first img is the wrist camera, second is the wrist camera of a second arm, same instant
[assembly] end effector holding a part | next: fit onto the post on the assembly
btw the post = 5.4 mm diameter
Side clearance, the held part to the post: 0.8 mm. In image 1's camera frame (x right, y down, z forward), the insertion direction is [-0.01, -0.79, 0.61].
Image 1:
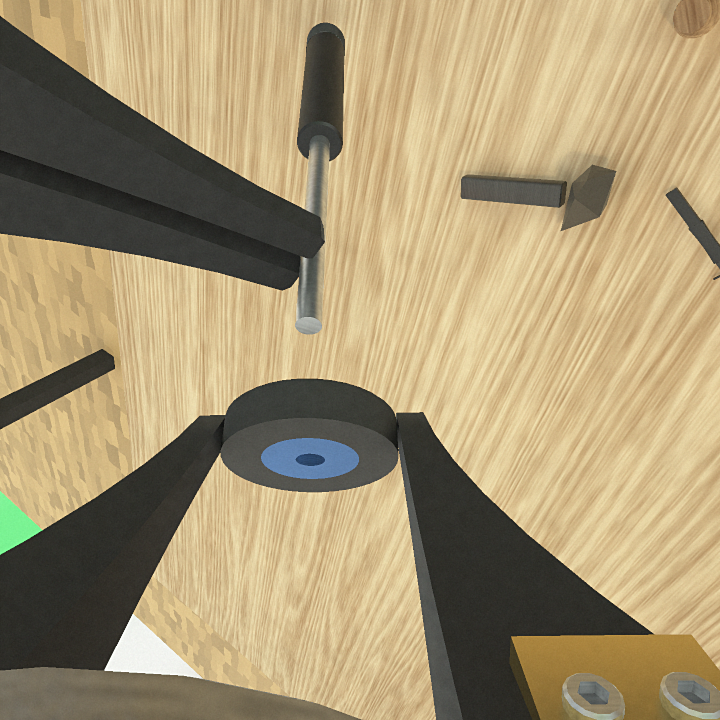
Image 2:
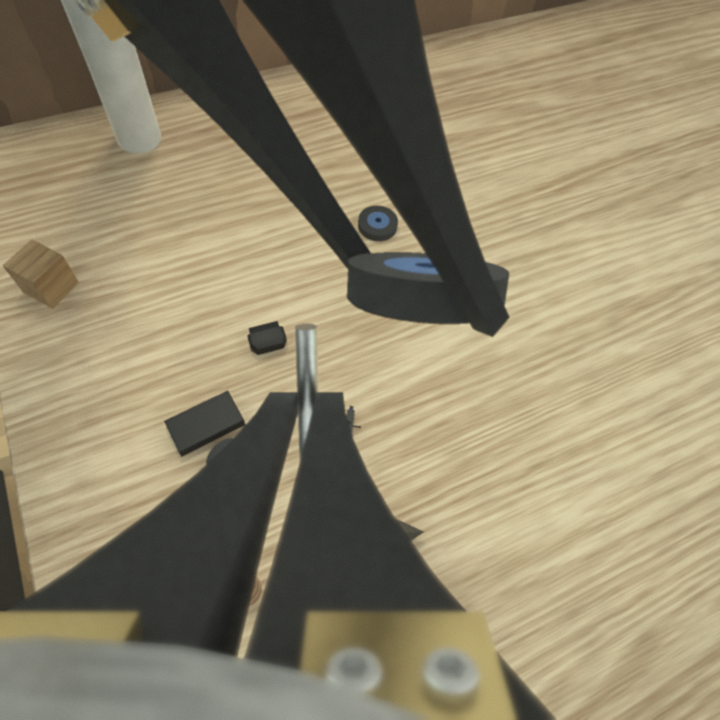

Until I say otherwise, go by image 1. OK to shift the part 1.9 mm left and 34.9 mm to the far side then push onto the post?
No. That move goes the wrong way. Swing the part's rear end 3.1 degrees to the near side, pivoting on its leading end. Move the part 1.9 mm left and 34.9 mm to the near side. Then push it straight on.
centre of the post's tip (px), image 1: [308, 325]
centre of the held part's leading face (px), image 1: [311, 421]
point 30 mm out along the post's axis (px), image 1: [300, 461]
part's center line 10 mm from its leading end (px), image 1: [310, 459]
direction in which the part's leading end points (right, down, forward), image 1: [-0.01, -0.83, 0.56]
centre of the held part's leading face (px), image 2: [424, 303]
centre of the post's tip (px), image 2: [306, 326]
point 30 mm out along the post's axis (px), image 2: [302, 197]
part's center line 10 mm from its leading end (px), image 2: [427, 266]
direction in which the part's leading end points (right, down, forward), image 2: [-0.06, 0.94, 0.34]
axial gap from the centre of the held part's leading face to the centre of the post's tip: 1.3 mm
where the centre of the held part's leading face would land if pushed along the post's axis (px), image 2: [424, 307]
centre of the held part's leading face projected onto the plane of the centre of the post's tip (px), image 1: [312, 417]

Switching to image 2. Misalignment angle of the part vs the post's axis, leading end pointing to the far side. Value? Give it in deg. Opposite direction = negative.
-1.9
